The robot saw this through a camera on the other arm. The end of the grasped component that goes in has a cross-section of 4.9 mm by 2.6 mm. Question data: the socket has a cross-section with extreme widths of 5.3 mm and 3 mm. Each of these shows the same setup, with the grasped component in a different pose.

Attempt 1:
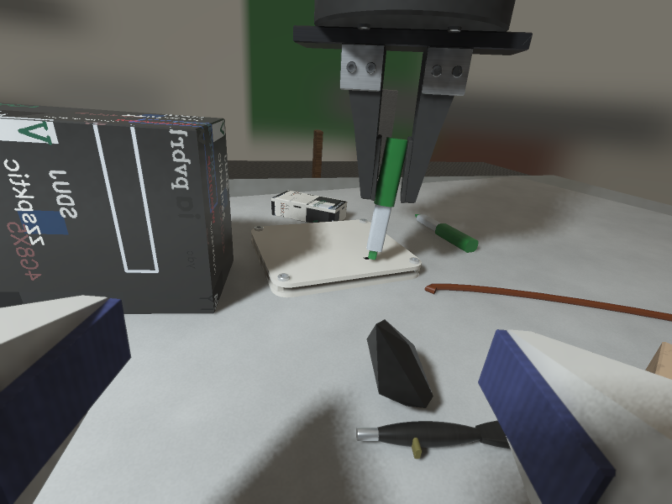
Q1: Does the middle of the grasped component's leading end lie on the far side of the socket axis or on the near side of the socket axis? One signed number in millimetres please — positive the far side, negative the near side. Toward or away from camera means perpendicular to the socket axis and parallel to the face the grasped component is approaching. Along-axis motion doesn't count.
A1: -4.7
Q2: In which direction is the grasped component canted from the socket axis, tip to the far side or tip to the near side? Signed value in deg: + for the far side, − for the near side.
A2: -3
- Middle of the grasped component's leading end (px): (372, 258)
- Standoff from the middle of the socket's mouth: 2.4 mm

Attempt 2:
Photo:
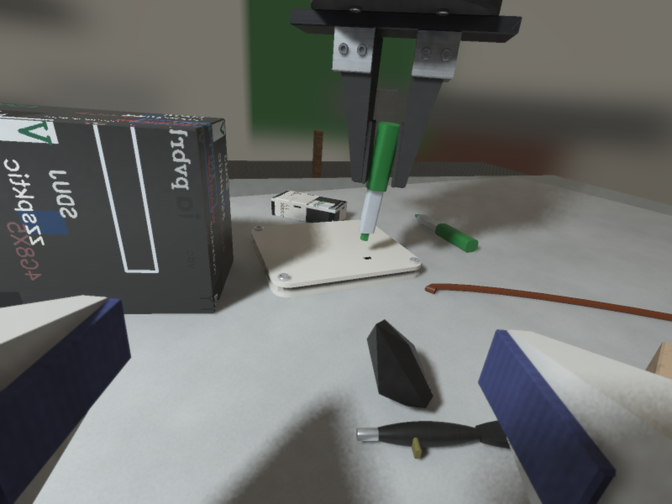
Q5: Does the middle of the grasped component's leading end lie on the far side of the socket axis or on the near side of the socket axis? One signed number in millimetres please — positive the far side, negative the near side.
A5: 5.3
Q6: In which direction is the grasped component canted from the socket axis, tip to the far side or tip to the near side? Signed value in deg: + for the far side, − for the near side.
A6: 4
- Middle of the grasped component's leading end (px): (364, 239)
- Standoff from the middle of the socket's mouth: 9.0 mm

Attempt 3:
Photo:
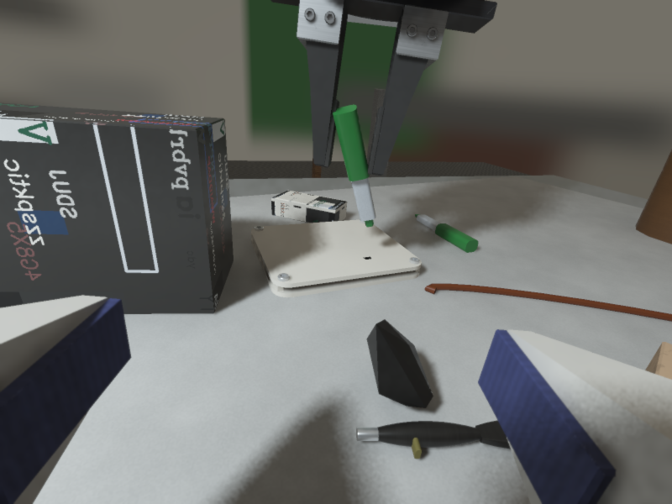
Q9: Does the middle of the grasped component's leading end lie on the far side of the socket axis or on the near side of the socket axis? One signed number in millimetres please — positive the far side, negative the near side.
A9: 3.1
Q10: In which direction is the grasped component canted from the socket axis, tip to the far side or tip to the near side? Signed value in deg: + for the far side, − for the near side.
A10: 18
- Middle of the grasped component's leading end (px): (369, 225)
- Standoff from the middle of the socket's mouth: 19.0 mm

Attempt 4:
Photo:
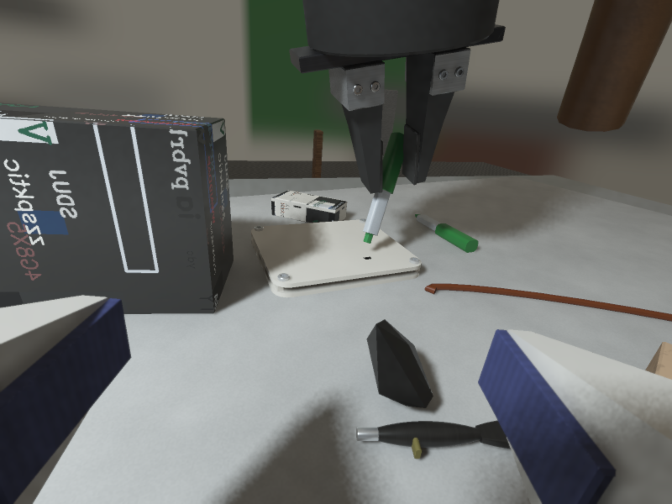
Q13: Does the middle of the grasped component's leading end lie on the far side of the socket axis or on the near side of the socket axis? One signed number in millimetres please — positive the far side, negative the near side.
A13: 5.3
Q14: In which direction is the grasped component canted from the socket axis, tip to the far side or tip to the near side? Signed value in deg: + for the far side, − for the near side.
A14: -26
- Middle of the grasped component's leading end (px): (367, 242)
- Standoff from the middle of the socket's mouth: 7.4 mm

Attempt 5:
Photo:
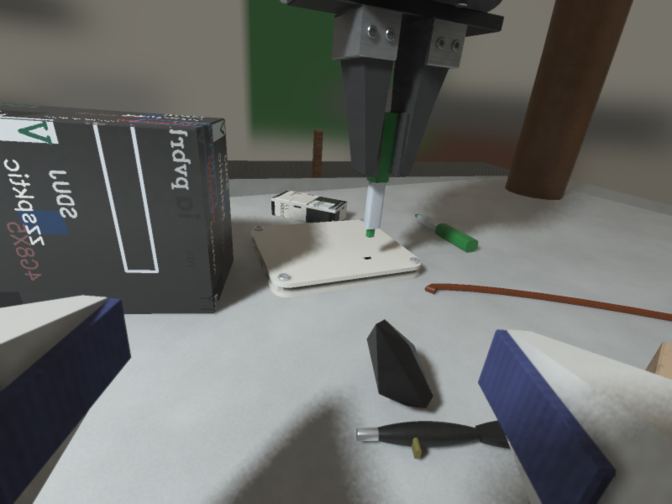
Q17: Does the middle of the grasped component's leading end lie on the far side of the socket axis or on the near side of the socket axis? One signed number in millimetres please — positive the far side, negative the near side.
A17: 0.0
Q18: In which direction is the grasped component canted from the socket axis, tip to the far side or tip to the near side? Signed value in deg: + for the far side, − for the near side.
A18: 0
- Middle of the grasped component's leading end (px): (370, 236)
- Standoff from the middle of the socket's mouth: 13.6 mm

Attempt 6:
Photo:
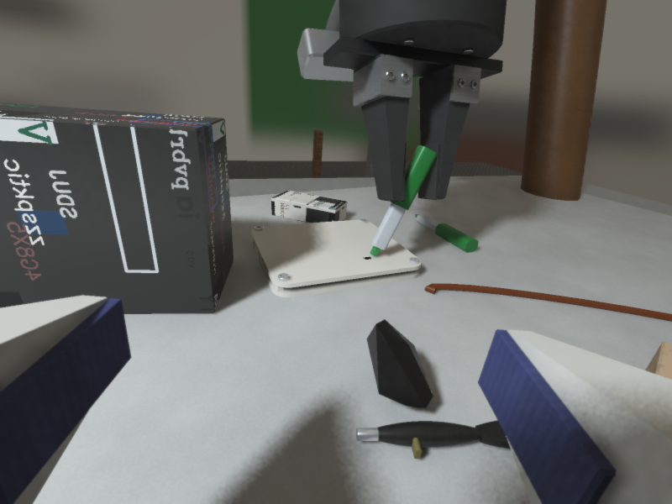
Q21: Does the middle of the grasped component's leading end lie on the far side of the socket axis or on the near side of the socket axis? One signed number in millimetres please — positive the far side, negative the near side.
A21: 2.2
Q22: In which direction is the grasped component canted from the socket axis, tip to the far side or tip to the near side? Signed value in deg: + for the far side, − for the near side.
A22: -12
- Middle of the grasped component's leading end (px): (373, 255)
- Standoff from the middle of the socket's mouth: 1.4 mm

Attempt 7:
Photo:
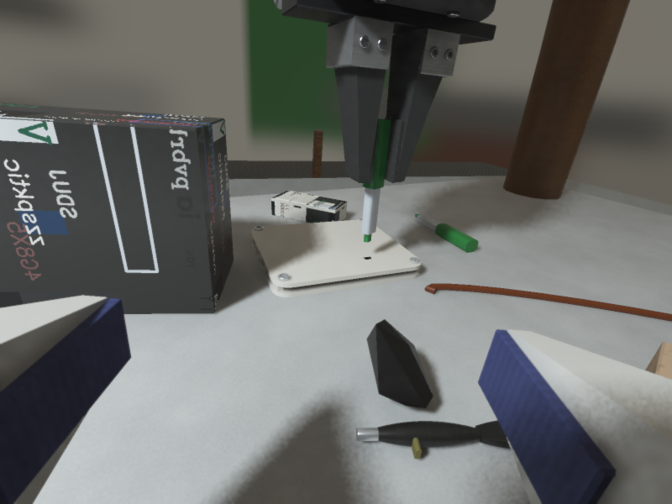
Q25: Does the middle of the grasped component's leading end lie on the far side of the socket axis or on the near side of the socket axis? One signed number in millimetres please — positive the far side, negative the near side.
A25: 1.2
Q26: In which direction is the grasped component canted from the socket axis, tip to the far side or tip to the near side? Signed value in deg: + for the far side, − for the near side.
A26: 1
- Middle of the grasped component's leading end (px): (367, 241)
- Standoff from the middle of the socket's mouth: 10.2 mm

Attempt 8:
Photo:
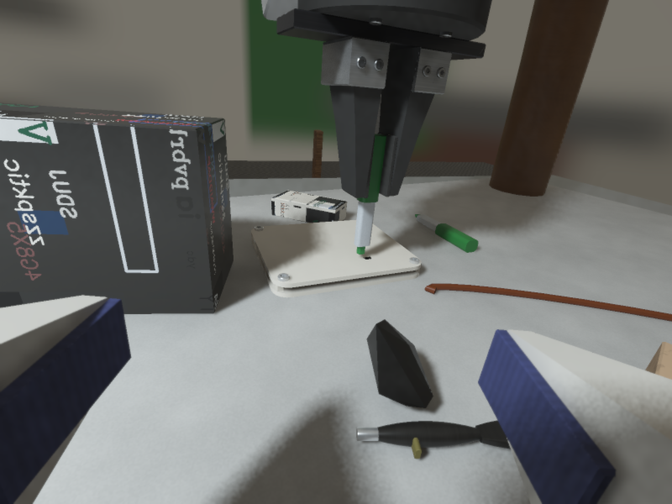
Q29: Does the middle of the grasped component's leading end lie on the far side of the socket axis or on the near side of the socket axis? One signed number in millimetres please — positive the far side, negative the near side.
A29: -1.0
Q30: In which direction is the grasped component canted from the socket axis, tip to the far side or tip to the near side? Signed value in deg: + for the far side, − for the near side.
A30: 0
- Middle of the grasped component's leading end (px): (360, 253)
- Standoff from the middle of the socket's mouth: 2.9 mm
